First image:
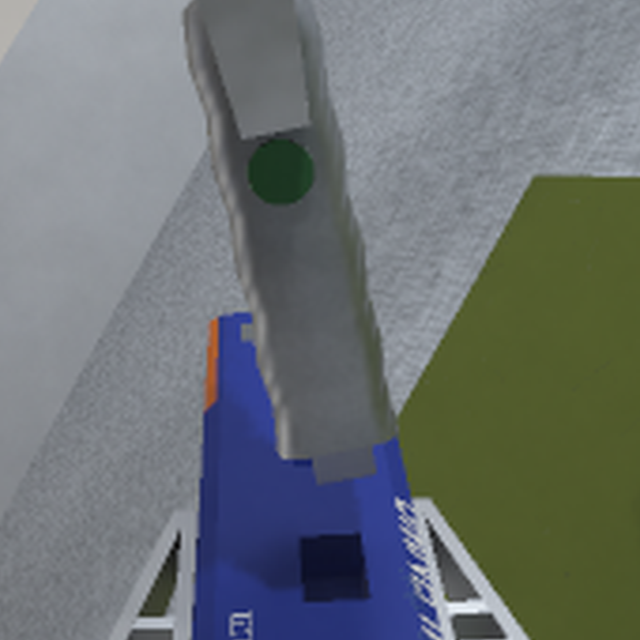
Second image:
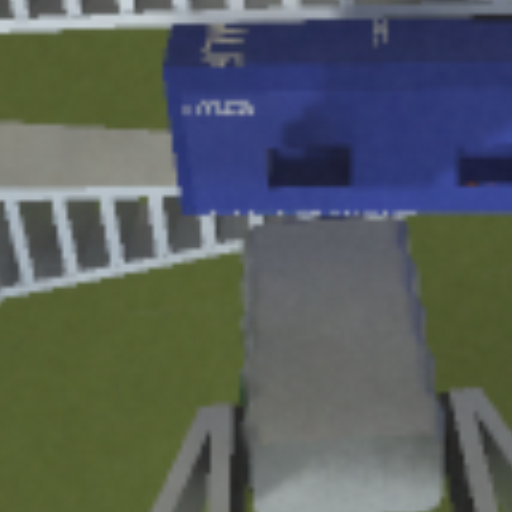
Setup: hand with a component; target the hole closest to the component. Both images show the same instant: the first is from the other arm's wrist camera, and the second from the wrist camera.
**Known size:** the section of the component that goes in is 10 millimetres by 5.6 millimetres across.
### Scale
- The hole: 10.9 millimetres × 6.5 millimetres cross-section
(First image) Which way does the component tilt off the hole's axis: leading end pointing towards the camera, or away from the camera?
Towards
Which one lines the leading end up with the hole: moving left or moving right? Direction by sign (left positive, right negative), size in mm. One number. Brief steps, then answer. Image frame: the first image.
Leading end at [343, 456], hole at [333, 566]
Gap along the axis ≈ 11.7 mm
Pushed straight in, it lands at [344, 552]
Its miss has a component of 10.8 px right
Scale that way ≈ 9.86 px/mm
Offset = 10.8 / 9.86 = 1.1 mm
Answer: 1.1
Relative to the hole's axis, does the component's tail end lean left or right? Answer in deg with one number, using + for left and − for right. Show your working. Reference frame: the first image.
Leading end at [343, 456]
30 mm back along its center line: [280, 157]
If it were straight, that would be at [340, 158]
The difference has a component of 60.2 px left
At about 11.57 px/mm, that's 60.2 / 11.57 = 5.2 mm
Its tail end leans asin(5.2 / 30) = 10° that way, so its leading end points right
Answer: 10
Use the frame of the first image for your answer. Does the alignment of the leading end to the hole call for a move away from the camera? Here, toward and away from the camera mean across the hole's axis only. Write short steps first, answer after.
The first image: leading end at [343, 456], hole at [333, 566]
The second image: leading end at [324, 235], hole at [308, 167]
Let g be the gap along the axis, d the offset away from the first image's camera, and s the offset to the right in the first image
s ≈ 1.1 mm
In the first image it looks 10.6 mm out along the axis: 0.79 g + 0.62 d = 10.6
In the second image it looks 2.4 mm across the axis (right is positive): 1.0 d + 0.03 s = 2.4
Solving: g = 11.6 mm, d = 2.4 mm
Answer: No
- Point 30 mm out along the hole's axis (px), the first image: [329, 294]
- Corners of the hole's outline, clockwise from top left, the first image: [298, 536], [360, 533], [370, 599], [303, 602]
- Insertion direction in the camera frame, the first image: [0.04, 0.90, 0.43]
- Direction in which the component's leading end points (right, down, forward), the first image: [0.21, 0.92, 0.35]
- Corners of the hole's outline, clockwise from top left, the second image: [264, 147], [350, 146], [352, 186], [267, 187]
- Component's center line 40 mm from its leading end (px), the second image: [344, 447]
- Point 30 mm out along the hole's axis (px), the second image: [297, 335]
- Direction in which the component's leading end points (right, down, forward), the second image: [-0.02, -0.48, 0.88]
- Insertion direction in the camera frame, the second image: [0.06, -0.62, 0.78]
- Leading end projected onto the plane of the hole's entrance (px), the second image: [327, 175]
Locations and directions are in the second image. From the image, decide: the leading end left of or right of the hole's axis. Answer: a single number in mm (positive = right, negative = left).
2.4
